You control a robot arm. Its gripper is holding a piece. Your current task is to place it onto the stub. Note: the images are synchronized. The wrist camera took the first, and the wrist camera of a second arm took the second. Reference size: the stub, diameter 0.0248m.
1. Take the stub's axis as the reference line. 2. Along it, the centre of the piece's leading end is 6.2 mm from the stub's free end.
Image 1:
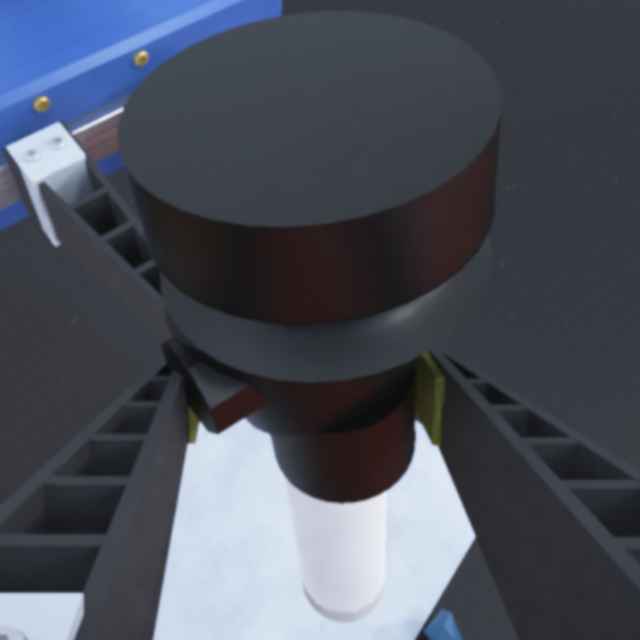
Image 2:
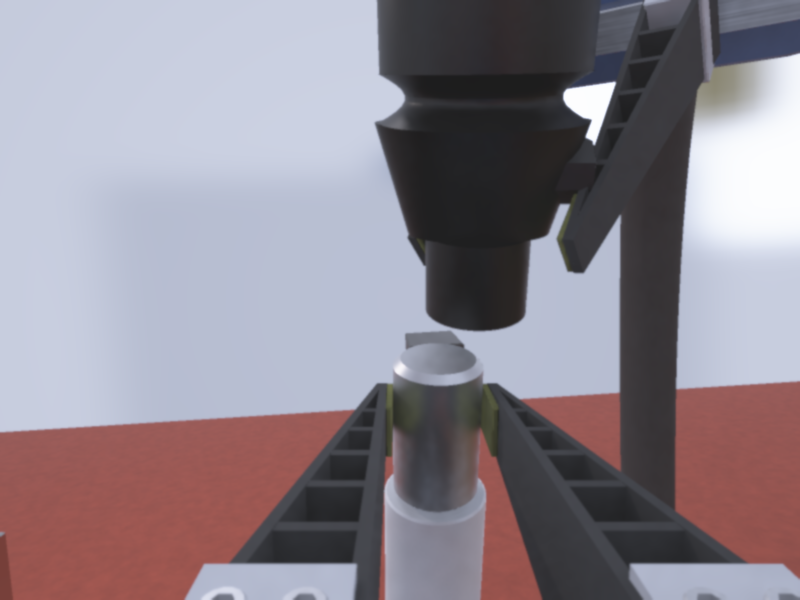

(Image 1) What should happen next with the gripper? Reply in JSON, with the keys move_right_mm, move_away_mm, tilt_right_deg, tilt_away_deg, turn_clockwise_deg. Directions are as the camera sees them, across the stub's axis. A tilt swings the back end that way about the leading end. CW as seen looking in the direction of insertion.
{"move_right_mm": -2.7, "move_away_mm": 25.3, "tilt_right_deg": 2, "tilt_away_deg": -4, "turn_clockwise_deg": 0}
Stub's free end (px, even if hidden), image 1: (326, 359)
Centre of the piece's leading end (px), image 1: (343, 439)
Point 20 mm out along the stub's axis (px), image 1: (322, 307)
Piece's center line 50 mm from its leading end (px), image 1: (324, 273)
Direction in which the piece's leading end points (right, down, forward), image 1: [0.12, 0.74, 0.66]
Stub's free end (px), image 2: (438, 358)
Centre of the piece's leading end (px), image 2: (475, 309)
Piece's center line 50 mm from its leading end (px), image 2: (481, 142)
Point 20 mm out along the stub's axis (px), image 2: (439, 288)
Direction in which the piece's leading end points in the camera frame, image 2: [0.02, 0.92, 0.39]
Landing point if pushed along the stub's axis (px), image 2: (474, 328)
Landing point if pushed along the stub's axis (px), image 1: (344, 453)
